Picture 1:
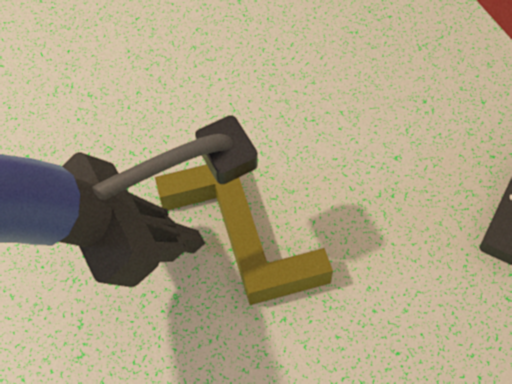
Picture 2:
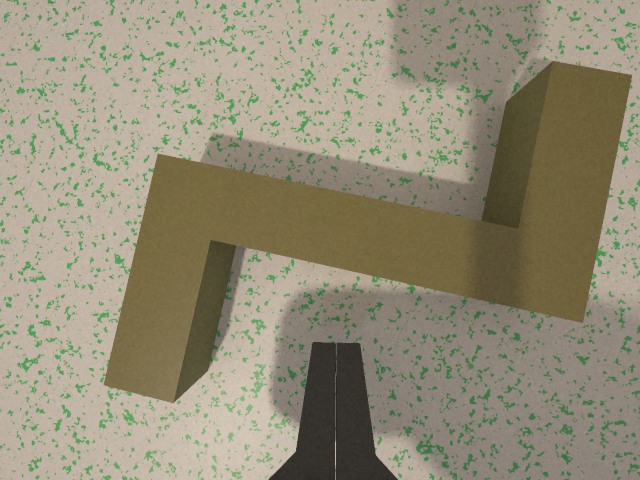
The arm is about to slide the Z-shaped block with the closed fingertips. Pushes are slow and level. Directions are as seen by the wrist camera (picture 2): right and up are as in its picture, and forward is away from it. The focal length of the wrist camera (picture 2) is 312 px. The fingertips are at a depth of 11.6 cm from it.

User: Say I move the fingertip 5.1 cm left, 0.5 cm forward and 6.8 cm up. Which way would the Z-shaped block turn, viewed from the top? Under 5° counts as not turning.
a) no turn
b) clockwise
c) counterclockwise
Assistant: b

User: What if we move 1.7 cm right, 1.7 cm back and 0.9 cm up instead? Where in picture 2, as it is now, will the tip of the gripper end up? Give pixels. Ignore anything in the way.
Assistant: [390, 348]

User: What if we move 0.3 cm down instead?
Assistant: [336, 365]
